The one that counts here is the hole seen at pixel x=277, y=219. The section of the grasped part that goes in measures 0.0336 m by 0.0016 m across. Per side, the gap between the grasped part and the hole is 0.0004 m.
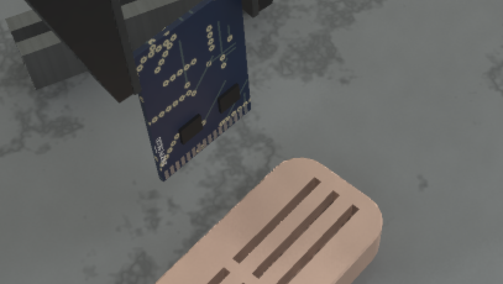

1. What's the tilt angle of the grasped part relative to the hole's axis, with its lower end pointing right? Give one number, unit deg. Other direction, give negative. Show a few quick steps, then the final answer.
Lower end at [206, 143]
30 mm back along its center line: [194, 72]
If it were straight, that would be at [195, 74]
The difference has a component of 0.4 px left
At about 4.06 px/mm, that's 0.4 / 4.06 = 0.1 mm
Its top leans asin(0.1 / 30) = 0° that way
Answer: 0
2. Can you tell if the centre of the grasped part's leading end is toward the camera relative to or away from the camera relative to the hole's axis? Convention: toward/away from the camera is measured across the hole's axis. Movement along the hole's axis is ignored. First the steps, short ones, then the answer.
Lower end at [206, 143], hole at [277, 219]
Gap along the axis ≈ 10.8 mm
Pushed straight in, it lands at [210, 165]
Its miss has a component of 60.6 px away from the camera
Scale that way ≈ 3.01 px/mm
Offset = 60.6 / 3.01 = 20.1 mm
Answer: away
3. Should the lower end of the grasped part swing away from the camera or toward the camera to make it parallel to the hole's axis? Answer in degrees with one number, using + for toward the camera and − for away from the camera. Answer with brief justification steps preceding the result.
Lower end at [206, 143]
30 mm back along its center line: [194, 72]
If it were straight, that would be at [195, 74]
The difference has a component of 2.3 px away from the camera
At about 3.16 px/mm, that's 2.3 / 3.16 = 0.7 mm
Its top leans asin(0.7 / 30) = 1° that way, so its lower end points toward the camera
Answer: -1
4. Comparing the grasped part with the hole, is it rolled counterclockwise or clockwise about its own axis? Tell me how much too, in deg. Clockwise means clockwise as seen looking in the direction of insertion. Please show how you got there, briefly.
Across its lower end, its midline runs from [161, 180] to [249, 108]
Matched to the hole, that would run from [163, 182] to [247, 107]
So it's rolled about 2° clockwise
Answer: clockwise, 2 degrees
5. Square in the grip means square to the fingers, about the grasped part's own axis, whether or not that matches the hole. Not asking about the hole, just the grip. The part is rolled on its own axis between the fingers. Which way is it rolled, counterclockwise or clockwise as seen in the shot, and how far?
Counterclockwise, 5°
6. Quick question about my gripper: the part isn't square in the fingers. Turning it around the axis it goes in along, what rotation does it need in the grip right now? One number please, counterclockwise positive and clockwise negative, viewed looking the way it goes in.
-5°
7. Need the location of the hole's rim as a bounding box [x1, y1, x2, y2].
[232, 176, 321, 263]
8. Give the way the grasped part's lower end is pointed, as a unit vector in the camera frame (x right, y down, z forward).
[-0.02, 0.52, 0.85]
